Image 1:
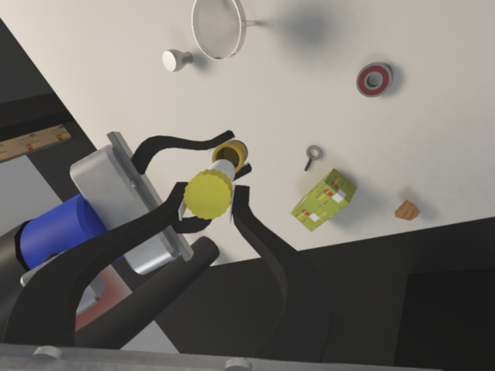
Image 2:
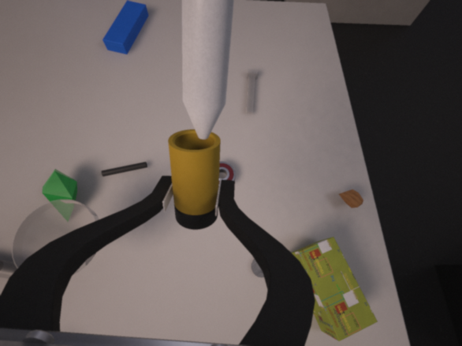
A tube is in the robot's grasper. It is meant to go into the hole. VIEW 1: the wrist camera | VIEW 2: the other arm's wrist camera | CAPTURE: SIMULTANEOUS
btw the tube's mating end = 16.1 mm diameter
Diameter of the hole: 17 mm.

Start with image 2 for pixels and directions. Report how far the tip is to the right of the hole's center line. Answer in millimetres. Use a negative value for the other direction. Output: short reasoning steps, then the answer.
Tip at (203, 137), hole at (194, 139)
Gap along the axis ≈ 3.2 mm
Pushed straight in, it lands at (203, 144)
Its miss has a component of 8.6 px to the right
Scale that way ≈ 2.39 px/mm
Offset = 8.6 / 2.39 = 3.6 mm
=> 3.6
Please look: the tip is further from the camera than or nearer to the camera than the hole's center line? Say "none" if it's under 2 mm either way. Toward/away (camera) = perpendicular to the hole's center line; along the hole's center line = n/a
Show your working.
Tip at (203, 137), hole at (194, 139)
Gap along the axis ≈ 3.2 mm
Pushed straight in, it lands at (203, 144)
Its miss has a component of 4.7 px nearer to the camera
Scale that way ≈ 1.07 px/mm
Offset = 4.7 / 1.07 = 4.4 mm
=> Nearer
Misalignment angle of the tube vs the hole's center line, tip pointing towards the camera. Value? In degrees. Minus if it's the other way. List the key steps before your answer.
If it were straight, the tube would be seen about 64° from end-on
It's seen about 67° from end-on
Its rear end leans 67 - 64 = 3° further from the camera, so its tip points nearer to the camera
=> 3
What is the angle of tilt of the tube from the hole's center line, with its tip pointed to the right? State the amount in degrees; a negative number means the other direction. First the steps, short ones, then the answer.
Tip at (203, 137)
30 mm back along its center line: (206, 56)
If it were straight, that would be at (202, 56)
The difference has a component of 3.5 px to the right
At about 2.94 px/mm, that's 3.5 / 2.94 = 1.2 mm
Its rear end leans asin(1.2 / 30) = 2° that way, so its tip points to the left
=> -2
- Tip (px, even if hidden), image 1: (225, 168)
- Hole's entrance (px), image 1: (227, 159)
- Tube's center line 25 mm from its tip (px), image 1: (220, 175)
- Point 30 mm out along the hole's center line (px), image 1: (219, 166)
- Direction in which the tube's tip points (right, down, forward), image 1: [0.02, -0.23, 0.97]
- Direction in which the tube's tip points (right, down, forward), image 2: [-0.09, 0.86, 0.51]
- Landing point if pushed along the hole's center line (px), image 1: (225, 167)
